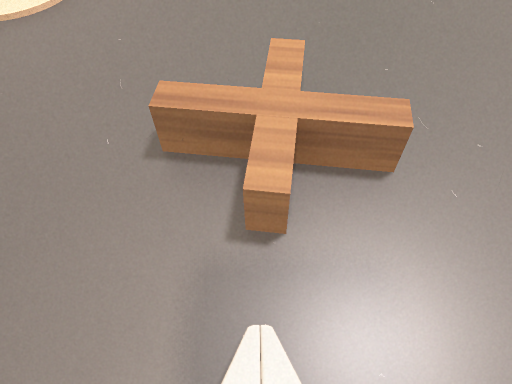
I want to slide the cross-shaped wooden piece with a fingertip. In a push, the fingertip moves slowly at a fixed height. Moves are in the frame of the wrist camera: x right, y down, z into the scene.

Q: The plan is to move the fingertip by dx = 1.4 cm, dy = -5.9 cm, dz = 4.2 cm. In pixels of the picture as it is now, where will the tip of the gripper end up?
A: [291, 164]

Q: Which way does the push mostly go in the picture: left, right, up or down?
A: up

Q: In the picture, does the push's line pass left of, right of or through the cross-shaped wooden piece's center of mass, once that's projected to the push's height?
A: Right of it

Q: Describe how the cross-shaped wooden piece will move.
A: It slides, and turns counterclockwise by about 10° (seen from above).

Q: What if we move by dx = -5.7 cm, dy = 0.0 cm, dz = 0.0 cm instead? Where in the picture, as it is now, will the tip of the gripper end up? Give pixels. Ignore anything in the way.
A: [92, 329]

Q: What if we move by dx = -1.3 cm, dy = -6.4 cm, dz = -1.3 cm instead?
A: [217, 134]

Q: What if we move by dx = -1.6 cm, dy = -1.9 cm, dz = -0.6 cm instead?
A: [212, 276]
